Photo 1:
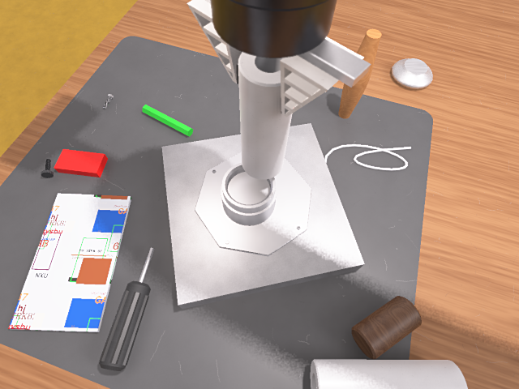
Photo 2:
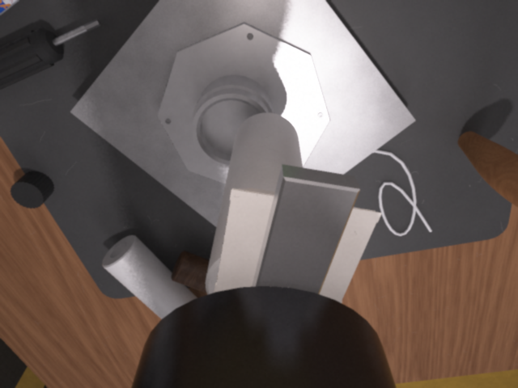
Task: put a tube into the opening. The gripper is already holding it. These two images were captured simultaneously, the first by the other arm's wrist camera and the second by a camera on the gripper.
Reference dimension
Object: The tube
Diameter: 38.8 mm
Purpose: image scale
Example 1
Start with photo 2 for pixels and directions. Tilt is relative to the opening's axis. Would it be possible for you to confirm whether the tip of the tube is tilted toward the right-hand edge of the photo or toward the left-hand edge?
It is tilted toward the right-hand edge.
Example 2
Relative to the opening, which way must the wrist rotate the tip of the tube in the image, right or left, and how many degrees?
Left, 2 degrees
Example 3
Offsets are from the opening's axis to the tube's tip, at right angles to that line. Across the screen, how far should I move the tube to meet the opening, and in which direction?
21.5 mm to the left
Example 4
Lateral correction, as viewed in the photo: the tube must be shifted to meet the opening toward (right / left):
Left
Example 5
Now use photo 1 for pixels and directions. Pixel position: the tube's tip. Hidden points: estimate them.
(262, 161)
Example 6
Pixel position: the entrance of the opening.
(248, 184)
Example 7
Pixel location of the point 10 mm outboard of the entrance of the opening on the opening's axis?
(248, 178)
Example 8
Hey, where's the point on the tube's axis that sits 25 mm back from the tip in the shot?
(263, 146)
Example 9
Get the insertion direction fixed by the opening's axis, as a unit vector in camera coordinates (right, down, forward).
[-0.03, 0.48, 0.88]
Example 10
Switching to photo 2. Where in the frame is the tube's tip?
(266, 143)
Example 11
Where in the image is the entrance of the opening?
(232, 133)
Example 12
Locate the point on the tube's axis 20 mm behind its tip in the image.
(266, 158)
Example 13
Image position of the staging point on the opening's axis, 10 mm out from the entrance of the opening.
(231, 139)
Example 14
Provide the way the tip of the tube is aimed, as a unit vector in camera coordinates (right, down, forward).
[0.03, -0.55, 0.84]
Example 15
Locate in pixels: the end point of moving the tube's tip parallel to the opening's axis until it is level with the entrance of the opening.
(266, 135)
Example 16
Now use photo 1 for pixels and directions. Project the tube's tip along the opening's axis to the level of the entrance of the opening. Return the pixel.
(262, 168)
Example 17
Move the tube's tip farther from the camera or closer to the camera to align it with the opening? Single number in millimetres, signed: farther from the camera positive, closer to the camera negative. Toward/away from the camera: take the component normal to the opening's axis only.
-17.9
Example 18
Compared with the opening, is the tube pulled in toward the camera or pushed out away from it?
Pushed out
